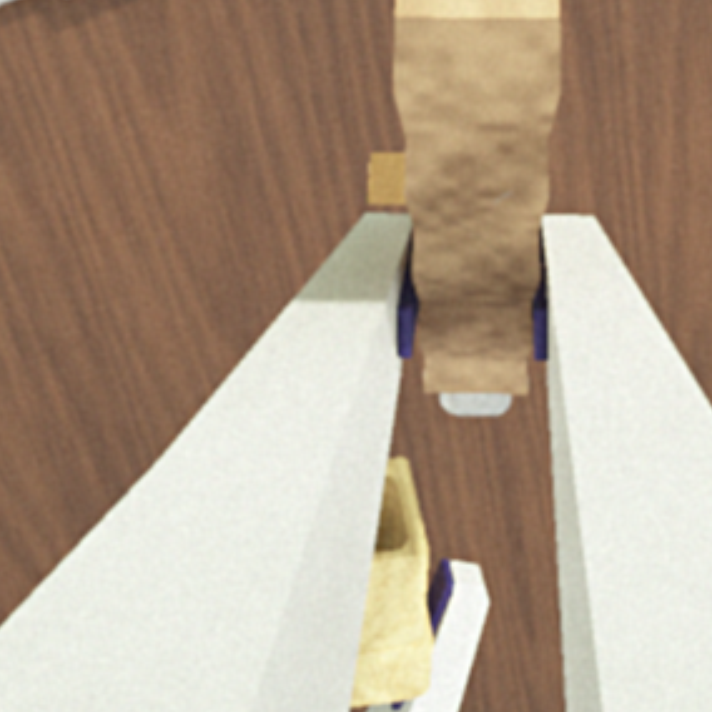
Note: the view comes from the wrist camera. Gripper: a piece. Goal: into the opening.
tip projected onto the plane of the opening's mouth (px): [462, 558]
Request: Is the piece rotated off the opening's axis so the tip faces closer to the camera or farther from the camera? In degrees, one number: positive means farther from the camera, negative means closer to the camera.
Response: 34
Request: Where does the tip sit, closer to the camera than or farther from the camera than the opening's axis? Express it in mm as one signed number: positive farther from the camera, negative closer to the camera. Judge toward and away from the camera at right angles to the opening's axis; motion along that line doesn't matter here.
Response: -8.4
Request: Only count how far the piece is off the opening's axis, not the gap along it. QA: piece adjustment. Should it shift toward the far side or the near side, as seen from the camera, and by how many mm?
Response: Far side, 8.4 mm
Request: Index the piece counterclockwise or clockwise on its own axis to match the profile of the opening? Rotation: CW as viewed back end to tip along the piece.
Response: counterclockwise
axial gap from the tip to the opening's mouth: 30.9 mm
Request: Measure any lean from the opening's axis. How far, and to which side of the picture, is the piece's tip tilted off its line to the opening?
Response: 3° to the right
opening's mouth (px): [371, 507]
